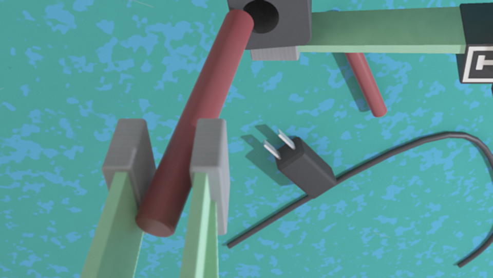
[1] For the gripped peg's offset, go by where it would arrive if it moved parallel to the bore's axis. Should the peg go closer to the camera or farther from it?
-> Closer
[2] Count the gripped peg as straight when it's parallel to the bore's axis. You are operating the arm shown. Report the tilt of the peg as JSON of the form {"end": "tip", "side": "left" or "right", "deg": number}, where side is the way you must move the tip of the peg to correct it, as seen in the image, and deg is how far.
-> {"end": "tip", "side": "left", "deg": 8}
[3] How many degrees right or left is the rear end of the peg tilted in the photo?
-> 8° left.
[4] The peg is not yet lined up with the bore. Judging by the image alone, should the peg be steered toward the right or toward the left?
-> Toward the right
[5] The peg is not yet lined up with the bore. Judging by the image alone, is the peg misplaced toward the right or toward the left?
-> Toward the left
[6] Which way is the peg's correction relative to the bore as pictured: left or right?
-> Right
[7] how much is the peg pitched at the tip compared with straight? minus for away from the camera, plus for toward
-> +8°
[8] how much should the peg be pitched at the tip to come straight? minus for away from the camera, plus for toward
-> -8°
